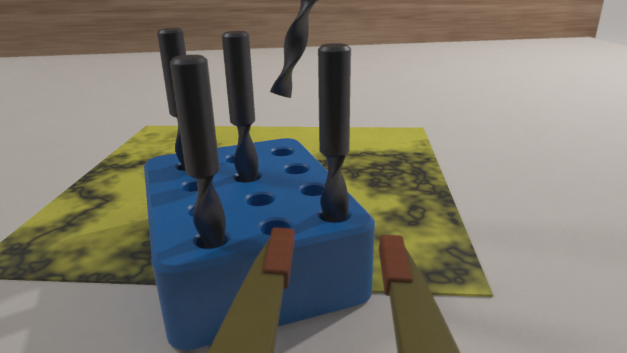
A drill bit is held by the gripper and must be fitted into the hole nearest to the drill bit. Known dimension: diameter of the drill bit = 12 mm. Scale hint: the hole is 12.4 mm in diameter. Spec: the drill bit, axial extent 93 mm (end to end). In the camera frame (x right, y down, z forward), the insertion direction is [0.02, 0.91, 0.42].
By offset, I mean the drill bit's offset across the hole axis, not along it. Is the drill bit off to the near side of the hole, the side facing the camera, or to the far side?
far
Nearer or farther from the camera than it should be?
farther
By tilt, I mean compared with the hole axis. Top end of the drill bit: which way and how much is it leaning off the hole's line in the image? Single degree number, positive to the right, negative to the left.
18.9°
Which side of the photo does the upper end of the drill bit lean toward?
The right.
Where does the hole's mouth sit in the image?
(282, 151)
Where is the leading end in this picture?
(280, 94)
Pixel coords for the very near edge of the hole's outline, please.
(282, 155)
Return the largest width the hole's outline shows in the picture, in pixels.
22 px
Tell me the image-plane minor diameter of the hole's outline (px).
8 px
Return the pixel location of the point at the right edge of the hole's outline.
(293, 150)
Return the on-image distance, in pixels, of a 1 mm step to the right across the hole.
1.8
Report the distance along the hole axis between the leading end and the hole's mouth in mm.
31.7 mm
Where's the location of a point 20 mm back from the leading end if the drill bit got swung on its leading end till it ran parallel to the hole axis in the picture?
(278, 57)
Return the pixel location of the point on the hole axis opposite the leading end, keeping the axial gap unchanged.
(279, 96)
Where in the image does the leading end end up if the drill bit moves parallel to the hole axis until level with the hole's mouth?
(283, 149)
